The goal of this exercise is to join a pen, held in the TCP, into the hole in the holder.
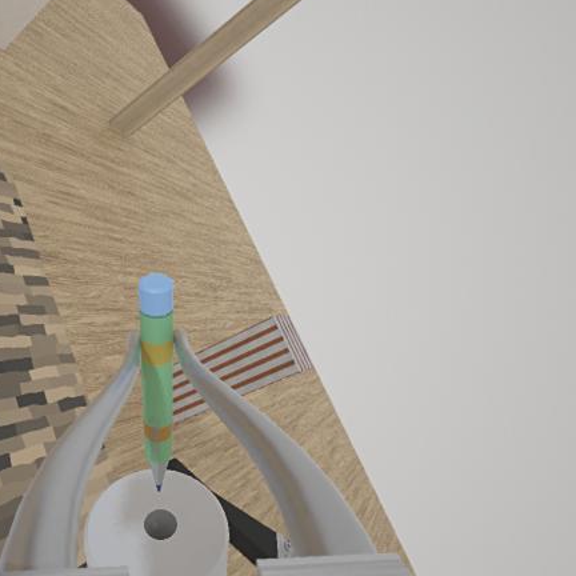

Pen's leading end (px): (159,490)
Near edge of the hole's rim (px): (161,539)
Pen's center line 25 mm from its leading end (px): (158,449)
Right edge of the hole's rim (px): (177,523)
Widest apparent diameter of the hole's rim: 33 px
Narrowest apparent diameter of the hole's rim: 30 px
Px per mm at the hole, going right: 2.3
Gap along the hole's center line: 23.9 mm
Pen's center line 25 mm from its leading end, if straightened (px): (157,446)
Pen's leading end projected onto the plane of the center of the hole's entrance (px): (160,528)
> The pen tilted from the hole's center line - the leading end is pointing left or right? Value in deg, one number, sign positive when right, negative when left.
-1
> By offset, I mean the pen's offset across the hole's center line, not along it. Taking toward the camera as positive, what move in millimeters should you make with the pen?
-1.8 mm
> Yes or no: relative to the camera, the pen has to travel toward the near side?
No
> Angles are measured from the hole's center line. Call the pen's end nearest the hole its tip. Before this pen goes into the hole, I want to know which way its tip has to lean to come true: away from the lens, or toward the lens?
Toward the lens
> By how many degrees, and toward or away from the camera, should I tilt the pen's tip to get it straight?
3 degrees, toward the camera.
